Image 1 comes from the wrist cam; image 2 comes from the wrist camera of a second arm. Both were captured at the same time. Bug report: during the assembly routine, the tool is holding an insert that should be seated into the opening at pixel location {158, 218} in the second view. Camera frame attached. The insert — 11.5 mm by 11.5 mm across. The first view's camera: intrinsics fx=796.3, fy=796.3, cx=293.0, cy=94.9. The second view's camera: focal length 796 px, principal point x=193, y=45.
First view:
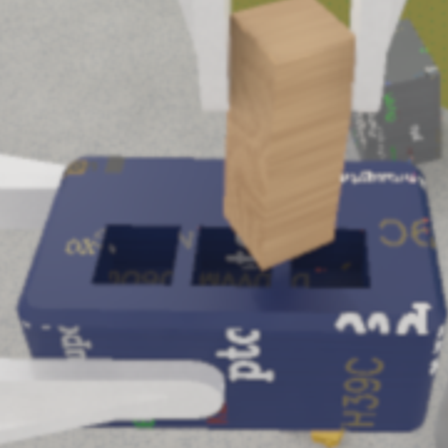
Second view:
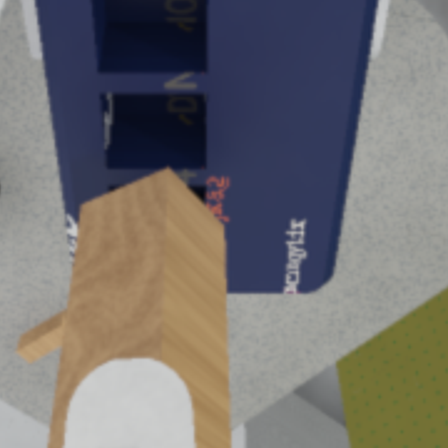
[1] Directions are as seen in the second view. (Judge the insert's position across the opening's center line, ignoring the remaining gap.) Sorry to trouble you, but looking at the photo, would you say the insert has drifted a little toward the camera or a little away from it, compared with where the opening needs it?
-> toward
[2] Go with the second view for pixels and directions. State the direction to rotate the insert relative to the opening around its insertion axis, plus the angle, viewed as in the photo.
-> clockwise, 32°
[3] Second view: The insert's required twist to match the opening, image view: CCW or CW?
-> CW
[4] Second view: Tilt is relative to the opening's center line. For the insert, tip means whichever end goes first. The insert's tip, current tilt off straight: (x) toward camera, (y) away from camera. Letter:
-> x
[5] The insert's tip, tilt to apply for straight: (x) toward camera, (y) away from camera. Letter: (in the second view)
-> y
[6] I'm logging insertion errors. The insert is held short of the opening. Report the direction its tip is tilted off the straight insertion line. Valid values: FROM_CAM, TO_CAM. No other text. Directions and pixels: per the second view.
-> TO_CAM
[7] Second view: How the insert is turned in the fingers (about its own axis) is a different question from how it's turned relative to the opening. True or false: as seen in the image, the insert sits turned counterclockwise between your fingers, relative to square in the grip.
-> True
